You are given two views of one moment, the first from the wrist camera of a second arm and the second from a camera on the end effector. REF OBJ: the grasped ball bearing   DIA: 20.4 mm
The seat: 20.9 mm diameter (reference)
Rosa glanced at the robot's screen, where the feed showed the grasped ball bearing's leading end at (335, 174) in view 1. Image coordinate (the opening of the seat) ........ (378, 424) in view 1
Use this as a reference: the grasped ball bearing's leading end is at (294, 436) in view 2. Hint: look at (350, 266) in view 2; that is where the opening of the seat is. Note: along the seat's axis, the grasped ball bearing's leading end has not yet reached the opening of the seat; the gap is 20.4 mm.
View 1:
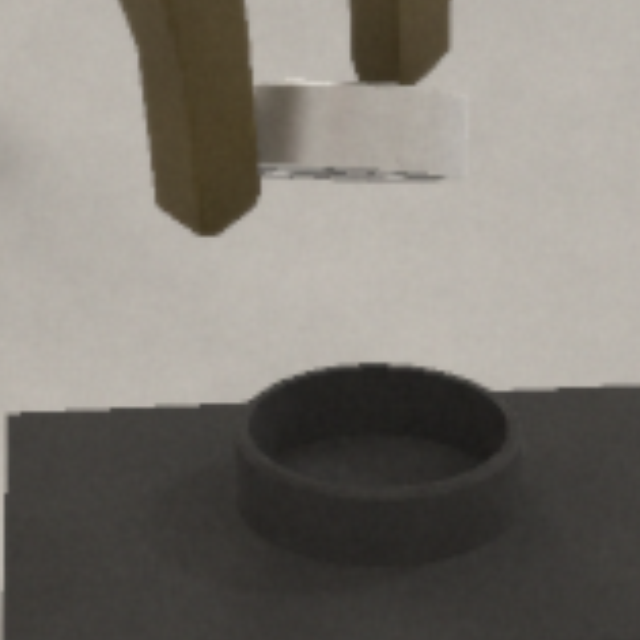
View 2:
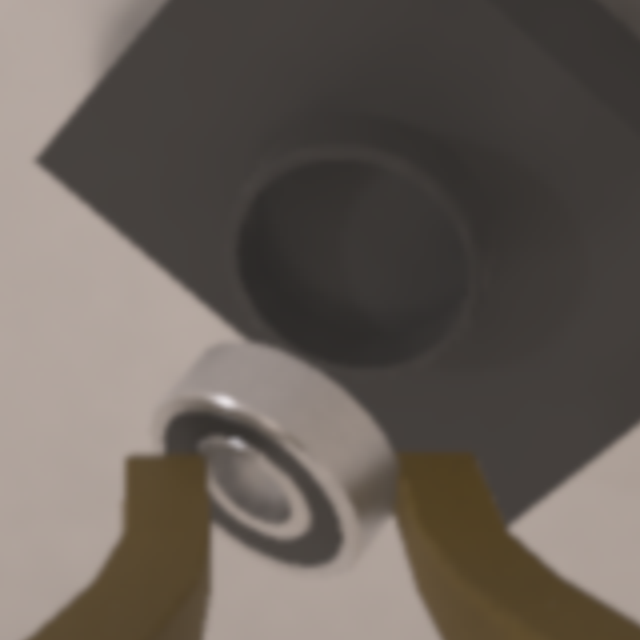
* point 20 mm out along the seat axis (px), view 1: (381, 193)
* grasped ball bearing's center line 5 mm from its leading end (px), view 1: (337, 110)
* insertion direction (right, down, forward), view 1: [0.01, 0.90, 0.44]
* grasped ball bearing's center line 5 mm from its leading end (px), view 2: (260, 478)
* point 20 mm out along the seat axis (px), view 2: (292, 386)
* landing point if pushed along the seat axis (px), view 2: (353, 312)
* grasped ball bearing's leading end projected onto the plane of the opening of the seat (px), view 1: (334, 407)
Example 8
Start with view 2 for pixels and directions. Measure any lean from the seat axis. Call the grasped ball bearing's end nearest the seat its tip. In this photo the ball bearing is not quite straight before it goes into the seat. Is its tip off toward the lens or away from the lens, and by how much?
Toward the lens, 22.2°
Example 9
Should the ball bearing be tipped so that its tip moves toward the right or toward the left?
Its tip should move toward the left.
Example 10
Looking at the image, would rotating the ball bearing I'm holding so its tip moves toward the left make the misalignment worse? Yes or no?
No
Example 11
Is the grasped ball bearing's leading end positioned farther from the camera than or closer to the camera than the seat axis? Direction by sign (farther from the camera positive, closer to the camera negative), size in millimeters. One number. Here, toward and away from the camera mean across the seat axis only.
4
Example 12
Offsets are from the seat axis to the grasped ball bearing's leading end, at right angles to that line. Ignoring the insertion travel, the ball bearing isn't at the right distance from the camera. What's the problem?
It's too far from the camera.
